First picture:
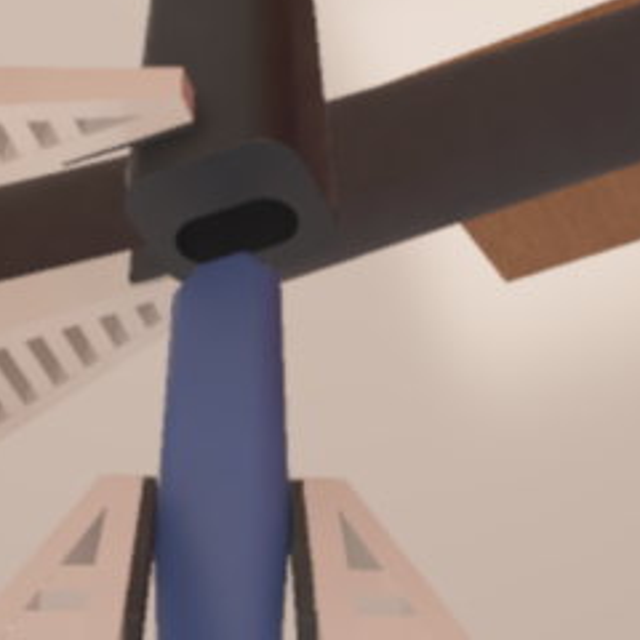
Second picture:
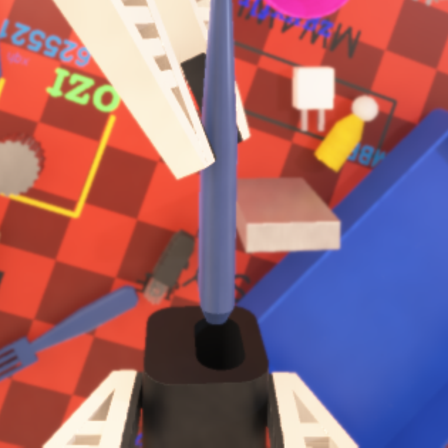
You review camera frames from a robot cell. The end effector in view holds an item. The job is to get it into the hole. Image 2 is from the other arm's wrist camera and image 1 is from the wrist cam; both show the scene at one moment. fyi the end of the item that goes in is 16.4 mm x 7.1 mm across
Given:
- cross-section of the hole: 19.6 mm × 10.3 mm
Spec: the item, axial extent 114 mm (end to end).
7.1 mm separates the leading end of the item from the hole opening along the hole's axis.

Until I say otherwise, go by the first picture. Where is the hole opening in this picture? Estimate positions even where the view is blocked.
(236, 232)

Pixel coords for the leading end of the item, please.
(226, 268)

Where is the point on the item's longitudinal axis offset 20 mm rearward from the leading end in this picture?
(224, 396)

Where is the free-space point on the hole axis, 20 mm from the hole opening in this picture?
(235, 350)

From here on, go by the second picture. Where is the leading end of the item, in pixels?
(215, 311)

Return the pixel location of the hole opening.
(218, 341)

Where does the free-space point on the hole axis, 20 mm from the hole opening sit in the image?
(221, 249)

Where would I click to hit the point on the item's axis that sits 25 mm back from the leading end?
(217, 195)

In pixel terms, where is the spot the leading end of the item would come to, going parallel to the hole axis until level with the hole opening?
(214, 344)

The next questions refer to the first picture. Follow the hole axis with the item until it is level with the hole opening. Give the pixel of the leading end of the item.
(227, 229)

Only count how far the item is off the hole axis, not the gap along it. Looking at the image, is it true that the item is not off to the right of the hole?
Yes

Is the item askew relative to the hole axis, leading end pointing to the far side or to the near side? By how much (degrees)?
0.6 degrees to the far side

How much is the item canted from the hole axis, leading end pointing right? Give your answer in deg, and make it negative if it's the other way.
0.2

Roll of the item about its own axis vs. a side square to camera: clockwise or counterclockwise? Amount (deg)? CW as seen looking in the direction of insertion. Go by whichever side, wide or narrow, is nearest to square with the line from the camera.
25.3 degrees counterclockwise

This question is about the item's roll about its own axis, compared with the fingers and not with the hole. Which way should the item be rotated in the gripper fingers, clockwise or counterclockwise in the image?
Clockwise

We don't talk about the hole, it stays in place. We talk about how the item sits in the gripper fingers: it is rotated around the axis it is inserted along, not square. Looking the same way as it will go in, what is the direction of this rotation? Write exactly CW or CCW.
CCW

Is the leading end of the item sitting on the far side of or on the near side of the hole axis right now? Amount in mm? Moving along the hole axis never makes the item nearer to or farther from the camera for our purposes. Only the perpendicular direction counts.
0.5 mm to the near side
